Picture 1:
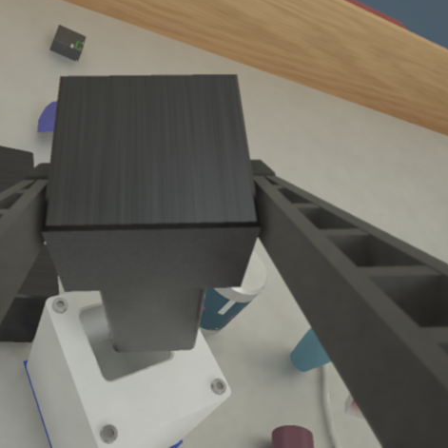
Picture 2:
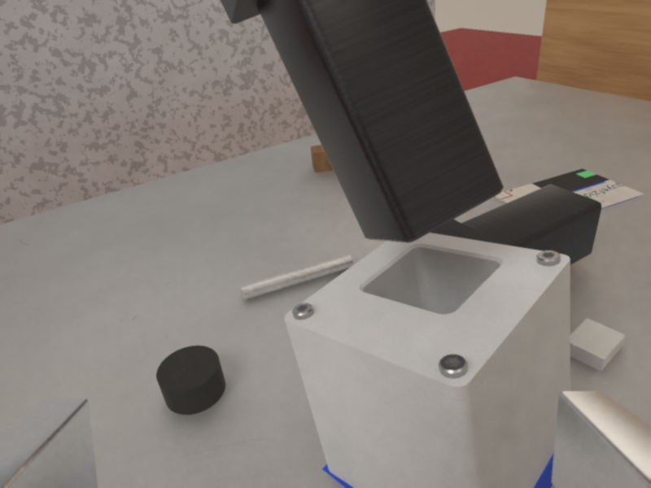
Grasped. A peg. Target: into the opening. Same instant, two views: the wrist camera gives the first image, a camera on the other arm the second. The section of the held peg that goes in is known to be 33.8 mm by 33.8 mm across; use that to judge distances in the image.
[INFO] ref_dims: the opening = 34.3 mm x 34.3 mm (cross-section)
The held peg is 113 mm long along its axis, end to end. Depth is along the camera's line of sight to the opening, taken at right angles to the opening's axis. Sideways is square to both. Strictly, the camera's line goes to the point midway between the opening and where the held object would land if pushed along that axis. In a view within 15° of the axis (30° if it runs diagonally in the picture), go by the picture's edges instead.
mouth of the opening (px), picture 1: (126, 333)
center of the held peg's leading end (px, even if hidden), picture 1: (153, 312)
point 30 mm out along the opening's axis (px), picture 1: (145, 301)
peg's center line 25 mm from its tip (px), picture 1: (153, 288)
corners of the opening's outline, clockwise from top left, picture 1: (77, 310), (143, 291), (174, 356), (105, 382)
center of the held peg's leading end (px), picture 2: (430, 217)
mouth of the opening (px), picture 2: (430, 274)
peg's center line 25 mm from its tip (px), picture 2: (396, 140)
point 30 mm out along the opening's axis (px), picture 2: (418, 190)
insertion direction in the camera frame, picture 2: [0.21, 0.89, 0.41]
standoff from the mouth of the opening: 22.7 mm
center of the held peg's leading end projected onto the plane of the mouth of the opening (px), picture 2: (439, 281)
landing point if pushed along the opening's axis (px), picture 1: (138, 335)
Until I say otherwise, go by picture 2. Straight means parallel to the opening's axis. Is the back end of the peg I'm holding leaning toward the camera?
No.
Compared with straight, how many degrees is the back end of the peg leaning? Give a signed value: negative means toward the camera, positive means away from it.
+12°
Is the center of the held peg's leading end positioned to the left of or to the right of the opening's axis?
right
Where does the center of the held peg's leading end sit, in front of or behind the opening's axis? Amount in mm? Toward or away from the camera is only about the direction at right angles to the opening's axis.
5.2 mm in front
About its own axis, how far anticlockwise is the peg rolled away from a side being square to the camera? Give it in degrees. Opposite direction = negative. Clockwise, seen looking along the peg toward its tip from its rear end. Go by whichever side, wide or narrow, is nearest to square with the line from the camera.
26
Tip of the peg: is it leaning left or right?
Right.
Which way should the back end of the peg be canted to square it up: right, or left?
It should be canted right.
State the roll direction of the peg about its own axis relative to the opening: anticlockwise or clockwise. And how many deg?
24° clockwise
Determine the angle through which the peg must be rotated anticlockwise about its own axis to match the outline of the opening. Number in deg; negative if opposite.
24
